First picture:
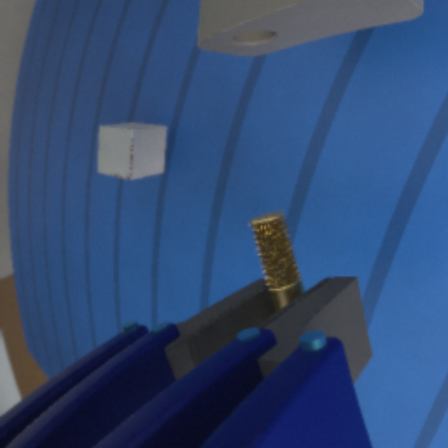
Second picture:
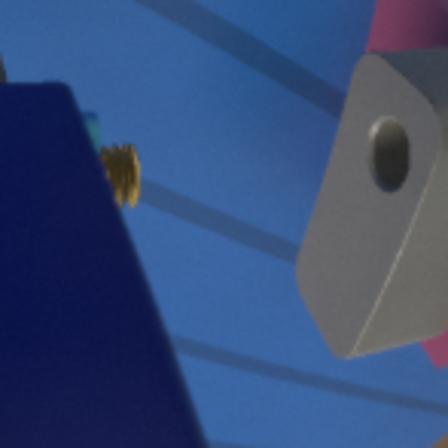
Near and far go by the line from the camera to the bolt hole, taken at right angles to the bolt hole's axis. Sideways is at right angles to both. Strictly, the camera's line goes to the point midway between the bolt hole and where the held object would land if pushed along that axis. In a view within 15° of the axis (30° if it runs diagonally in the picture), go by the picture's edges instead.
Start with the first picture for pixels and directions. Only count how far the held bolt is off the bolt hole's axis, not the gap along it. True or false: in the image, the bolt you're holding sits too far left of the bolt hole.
False

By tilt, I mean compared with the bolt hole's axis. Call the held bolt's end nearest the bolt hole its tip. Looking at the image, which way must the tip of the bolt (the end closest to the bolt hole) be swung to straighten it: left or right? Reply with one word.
right

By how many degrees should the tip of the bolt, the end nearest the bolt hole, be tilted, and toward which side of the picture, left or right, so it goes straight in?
5° to the right
